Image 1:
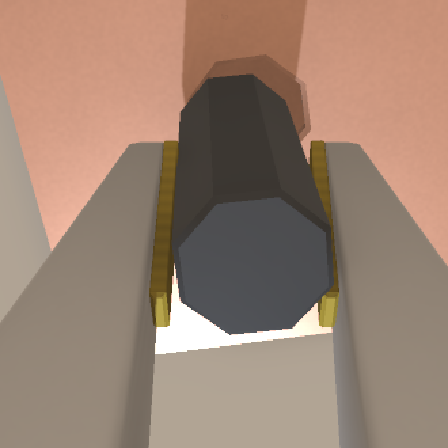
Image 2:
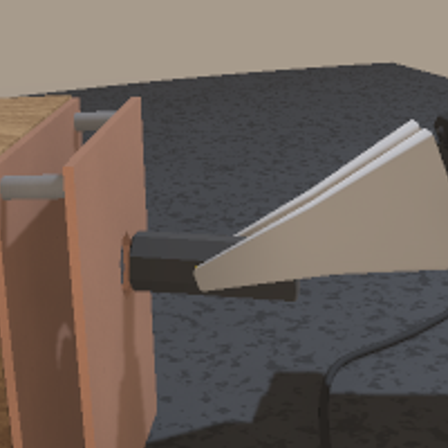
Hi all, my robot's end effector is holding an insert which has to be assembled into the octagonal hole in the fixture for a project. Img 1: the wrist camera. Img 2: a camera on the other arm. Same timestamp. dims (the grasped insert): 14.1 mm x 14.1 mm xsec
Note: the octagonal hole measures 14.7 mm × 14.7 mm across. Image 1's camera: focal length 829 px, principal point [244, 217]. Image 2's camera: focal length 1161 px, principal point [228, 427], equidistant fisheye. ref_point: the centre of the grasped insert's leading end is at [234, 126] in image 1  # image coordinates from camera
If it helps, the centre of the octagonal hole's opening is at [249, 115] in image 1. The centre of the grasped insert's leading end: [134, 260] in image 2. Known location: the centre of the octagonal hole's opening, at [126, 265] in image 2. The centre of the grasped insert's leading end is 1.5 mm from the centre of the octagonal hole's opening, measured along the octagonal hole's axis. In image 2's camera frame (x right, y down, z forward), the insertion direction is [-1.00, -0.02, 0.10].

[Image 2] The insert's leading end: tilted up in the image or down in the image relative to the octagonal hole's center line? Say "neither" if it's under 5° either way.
neither
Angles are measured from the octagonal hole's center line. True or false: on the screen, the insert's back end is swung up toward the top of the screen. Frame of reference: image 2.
False
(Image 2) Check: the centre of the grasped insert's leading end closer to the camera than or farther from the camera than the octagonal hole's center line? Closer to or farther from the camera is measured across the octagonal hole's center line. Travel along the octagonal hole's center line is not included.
farther
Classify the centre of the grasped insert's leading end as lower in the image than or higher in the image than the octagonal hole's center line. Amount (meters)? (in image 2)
higher, 0.0013 m
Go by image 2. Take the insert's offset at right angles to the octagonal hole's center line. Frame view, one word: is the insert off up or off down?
up
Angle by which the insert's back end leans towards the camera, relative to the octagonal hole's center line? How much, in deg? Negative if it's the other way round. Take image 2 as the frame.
+2
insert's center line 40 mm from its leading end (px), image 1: [253, 259]
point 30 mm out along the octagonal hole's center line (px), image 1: [254, 214]
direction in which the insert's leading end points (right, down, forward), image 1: [-0.05, -0.40, 0.91]
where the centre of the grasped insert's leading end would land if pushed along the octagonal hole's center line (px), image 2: [128, 260]
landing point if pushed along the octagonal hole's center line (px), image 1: [234, 122]
